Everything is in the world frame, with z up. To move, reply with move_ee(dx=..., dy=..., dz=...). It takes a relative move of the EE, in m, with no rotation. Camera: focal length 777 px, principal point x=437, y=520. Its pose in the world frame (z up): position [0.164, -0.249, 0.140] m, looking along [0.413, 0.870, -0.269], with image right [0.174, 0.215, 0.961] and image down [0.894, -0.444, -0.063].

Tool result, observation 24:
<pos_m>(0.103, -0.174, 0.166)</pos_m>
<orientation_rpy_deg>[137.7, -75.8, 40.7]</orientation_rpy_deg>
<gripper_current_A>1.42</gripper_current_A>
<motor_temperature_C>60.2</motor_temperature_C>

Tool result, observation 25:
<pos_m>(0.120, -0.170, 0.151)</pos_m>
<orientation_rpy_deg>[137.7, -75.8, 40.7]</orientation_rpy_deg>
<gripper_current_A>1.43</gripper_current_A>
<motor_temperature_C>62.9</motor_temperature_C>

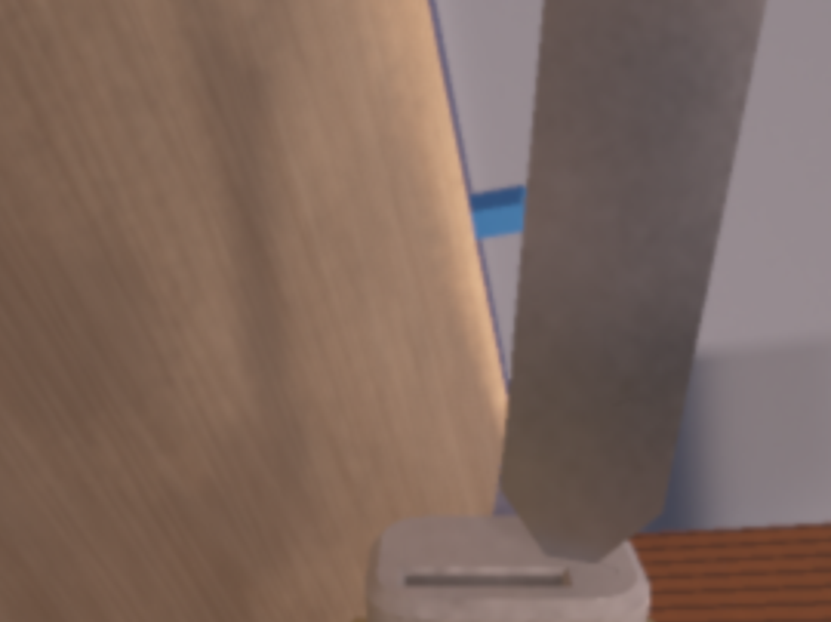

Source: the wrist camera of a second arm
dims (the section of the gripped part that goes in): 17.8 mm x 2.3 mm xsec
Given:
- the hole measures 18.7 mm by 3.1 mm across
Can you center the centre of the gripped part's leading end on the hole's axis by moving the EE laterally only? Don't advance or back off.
move_ee(dx=-0.002, dy=-0.002, dz=-0.010)
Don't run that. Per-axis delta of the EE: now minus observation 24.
(0.017, 0.004, -0.015)
